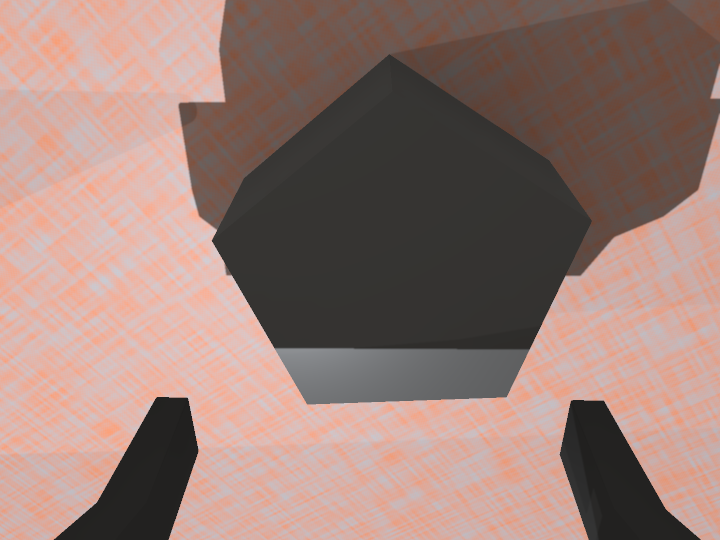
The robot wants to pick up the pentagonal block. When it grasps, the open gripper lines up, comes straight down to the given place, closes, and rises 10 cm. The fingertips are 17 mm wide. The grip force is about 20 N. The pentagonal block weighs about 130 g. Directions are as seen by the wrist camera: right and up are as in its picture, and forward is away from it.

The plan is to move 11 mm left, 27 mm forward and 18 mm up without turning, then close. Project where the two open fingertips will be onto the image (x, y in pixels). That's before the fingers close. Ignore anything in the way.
[180, 333] and [490, 335]

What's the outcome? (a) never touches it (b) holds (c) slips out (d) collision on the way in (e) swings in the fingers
d

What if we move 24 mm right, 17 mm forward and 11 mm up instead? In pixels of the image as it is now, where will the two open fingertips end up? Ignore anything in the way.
[304, 364] and [637, 366]
